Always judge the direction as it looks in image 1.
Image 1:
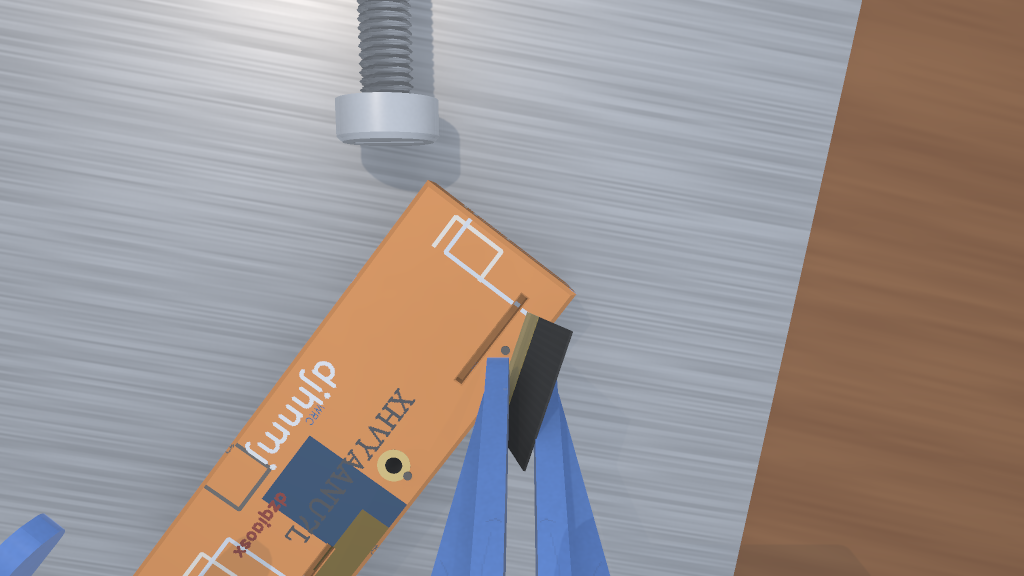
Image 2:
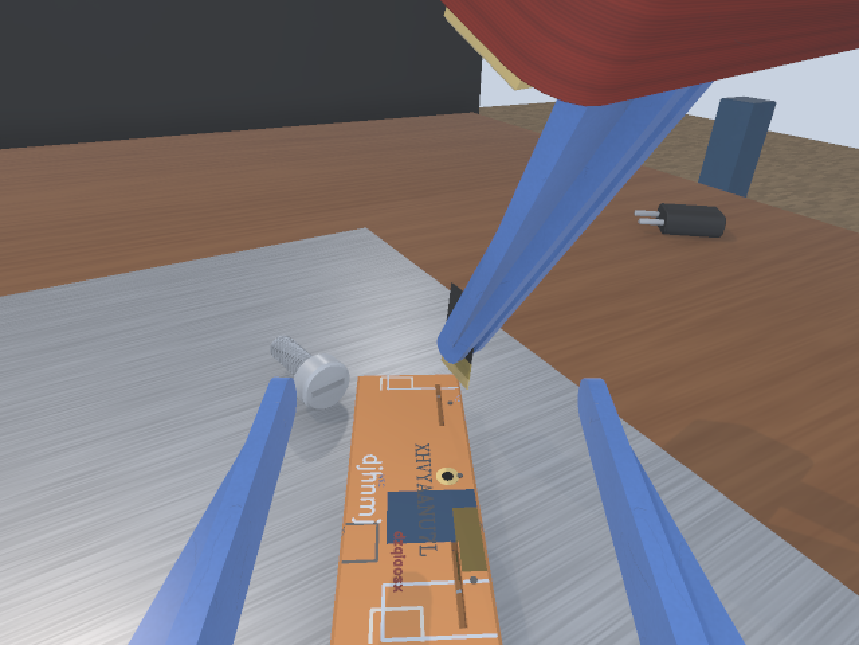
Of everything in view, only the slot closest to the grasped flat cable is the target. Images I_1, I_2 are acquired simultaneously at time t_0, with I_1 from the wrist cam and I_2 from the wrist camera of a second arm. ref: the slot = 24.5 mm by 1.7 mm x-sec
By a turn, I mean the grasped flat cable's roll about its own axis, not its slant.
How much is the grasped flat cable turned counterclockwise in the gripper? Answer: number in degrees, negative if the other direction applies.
-19
